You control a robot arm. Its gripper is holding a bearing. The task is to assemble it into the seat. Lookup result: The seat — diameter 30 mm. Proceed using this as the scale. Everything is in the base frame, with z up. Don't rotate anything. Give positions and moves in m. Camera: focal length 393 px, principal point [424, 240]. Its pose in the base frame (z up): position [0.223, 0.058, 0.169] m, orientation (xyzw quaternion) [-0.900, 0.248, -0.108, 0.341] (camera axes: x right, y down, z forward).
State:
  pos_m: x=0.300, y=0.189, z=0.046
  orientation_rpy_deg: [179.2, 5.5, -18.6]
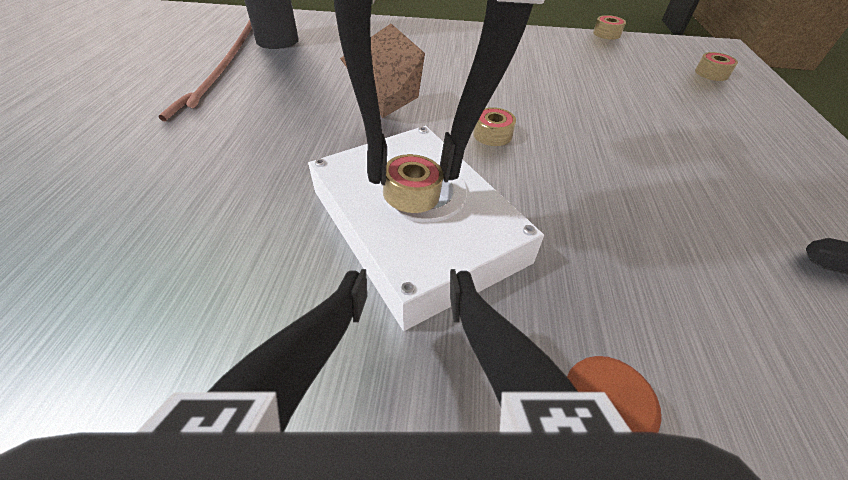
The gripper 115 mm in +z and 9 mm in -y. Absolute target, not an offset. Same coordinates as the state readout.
x=0.300, y=0.180, z=0.161
